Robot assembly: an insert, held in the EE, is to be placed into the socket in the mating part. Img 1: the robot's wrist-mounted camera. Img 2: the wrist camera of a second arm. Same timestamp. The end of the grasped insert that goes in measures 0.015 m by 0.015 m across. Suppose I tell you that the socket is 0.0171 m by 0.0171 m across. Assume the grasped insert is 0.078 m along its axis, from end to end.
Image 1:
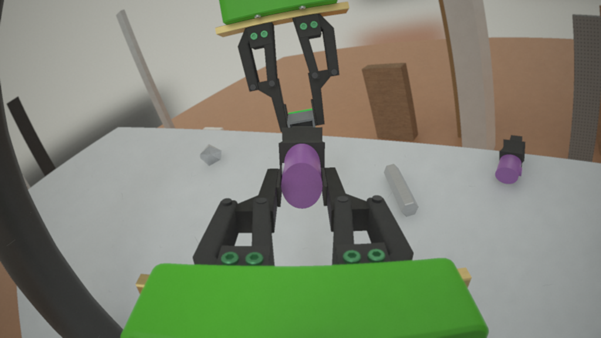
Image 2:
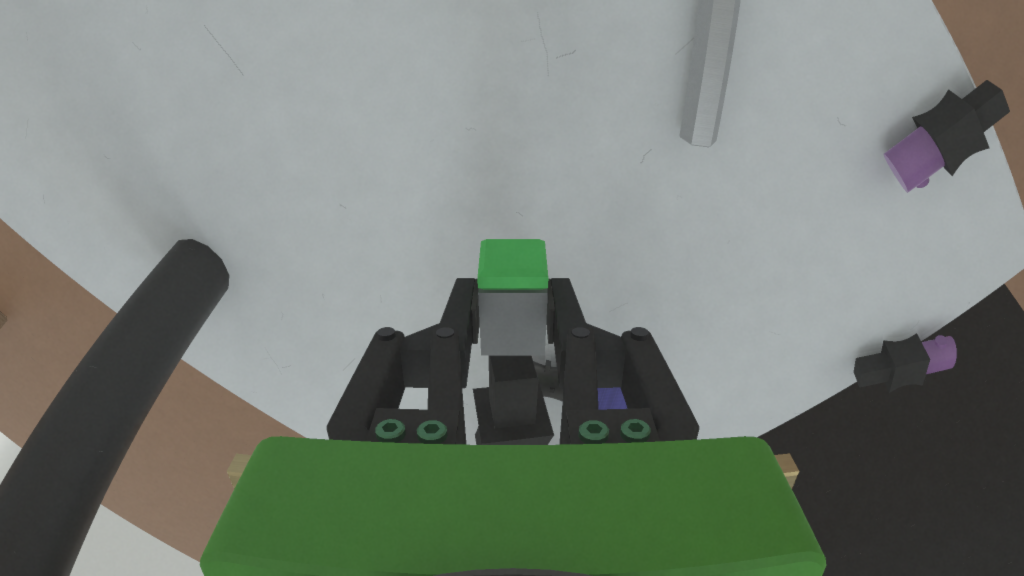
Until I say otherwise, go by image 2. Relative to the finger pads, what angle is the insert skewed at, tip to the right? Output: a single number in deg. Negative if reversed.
+1

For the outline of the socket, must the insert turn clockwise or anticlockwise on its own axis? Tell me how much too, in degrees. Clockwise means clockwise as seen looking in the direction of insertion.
Anticlockwise, 9°

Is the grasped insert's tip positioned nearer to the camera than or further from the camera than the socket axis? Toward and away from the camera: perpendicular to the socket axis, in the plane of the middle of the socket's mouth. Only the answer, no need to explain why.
Nearer

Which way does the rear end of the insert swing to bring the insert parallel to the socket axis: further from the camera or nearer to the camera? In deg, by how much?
0°
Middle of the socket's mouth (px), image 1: (302, 133)
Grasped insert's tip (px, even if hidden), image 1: (302, 135)
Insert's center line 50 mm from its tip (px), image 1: (302, 164)
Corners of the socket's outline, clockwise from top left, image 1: (289, 124), (312, 120), (315, 141), (294, 145)
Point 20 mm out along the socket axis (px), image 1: (303, 142)
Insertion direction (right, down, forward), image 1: [-0.01, -0.43, 0.90]
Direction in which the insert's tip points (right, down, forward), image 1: [0.01, -0.43, 0.90]
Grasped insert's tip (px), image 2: (512, 365)
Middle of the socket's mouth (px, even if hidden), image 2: (512, 335)
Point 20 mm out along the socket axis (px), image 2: (512, 377)
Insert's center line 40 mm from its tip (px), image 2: (511, 439)
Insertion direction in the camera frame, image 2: [0.00, -0.82, -0.58]
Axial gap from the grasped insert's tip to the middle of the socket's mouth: 12 mm
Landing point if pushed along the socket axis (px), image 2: (512, 339)
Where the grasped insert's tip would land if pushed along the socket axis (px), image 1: (302, 130)

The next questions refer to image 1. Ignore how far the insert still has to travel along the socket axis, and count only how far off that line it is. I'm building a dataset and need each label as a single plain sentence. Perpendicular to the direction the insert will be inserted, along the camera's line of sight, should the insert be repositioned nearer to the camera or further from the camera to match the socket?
It should be repositioned further from the camera.

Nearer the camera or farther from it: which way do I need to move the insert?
Farther from it.

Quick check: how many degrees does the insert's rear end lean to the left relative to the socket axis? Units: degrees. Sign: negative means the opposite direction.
+1

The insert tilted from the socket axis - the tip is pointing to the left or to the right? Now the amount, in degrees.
Right, 1°
